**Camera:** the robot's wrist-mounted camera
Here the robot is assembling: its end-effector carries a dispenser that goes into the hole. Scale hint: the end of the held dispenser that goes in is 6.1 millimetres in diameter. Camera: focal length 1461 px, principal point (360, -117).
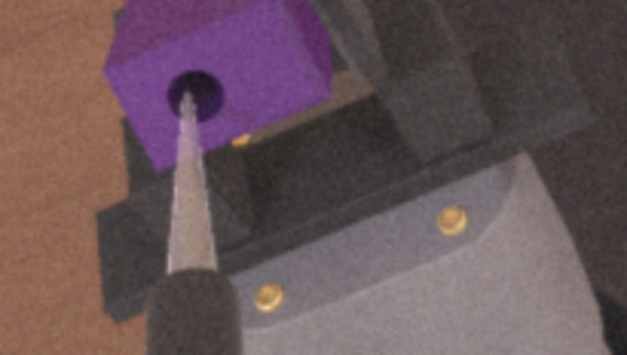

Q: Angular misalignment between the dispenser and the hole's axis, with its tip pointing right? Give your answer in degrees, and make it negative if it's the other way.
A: -6
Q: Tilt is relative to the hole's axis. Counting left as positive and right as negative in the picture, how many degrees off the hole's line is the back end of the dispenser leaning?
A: -6°
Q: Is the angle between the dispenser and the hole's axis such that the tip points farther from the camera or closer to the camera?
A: closer
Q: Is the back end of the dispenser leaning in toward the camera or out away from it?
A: away
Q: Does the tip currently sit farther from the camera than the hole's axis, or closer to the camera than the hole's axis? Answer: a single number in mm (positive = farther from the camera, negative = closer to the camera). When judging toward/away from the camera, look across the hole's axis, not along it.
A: -1
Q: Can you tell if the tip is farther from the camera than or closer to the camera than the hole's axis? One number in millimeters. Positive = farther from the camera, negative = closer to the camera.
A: -1
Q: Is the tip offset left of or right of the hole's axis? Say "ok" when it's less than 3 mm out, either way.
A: ok
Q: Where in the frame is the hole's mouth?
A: (196, 96)
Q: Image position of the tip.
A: (187, 96)
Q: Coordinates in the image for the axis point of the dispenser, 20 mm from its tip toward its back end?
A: (189, 179)
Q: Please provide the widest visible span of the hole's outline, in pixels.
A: 58
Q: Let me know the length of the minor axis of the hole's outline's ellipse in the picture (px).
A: 53
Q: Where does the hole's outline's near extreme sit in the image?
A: (200, 70)
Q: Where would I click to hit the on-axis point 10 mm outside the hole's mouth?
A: (190, 128)
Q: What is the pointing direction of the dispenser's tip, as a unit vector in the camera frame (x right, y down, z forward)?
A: [-0.12, -0.38, 0.92]
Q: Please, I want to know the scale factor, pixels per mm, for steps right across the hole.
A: 7.2
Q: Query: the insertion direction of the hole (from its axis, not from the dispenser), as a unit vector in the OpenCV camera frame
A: [-0.03, -0.28, 0.96]
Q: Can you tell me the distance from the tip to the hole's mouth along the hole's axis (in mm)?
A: 4
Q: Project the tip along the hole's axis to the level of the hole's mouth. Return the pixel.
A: (189, 85)
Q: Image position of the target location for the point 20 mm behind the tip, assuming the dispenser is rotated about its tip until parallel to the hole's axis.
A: (174, 165)
